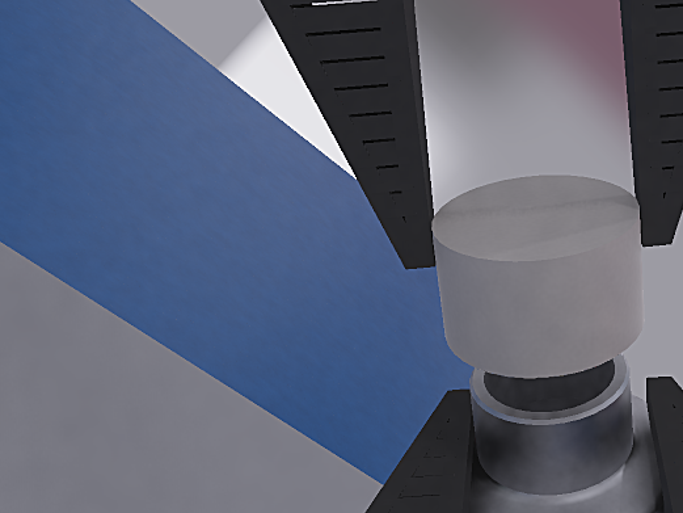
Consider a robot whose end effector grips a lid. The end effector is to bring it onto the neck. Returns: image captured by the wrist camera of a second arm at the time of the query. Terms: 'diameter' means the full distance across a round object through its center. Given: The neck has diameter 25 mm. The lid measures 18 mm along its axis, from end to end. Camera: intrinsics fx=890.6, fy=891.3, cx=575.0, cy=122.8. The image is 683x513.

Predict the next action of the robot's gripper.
It's lined up and straight, so push it straight on.

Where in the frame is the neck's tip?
[549, 371]

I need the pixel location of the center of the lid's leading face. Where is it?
[545, 321]

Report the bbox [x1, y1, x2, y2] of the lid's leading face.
[445, 274, 644, 379]

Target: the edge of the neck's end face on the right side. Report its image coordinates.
[625, 363]

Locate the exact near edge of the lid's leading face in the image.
[550, 378]

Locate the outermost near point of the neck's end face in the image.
[553, 419]

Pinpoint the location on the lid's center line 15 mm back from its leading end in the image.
[537, 231]

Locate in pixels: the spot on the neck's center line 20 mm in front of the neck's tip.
[539, 255]

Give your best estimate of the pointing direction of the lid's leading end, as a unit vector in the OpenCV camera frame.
[0.06, 0.95, 0.31]

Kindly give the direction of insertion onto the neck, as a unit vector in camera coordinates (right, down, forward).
[0.06, 0.95, 0.31]

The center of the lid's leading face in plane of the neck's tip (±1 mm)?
No

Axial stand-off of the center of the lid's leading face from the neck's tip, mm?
9 mm

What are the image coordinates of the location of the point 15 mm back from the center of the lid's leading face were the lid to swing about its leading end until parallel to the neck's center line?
[537, 231]

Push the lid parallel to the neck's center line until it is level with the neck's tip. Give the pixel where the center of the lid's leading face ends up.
[549, 371]

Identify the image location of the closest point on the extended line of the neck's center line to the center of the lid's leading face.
[545, 321]
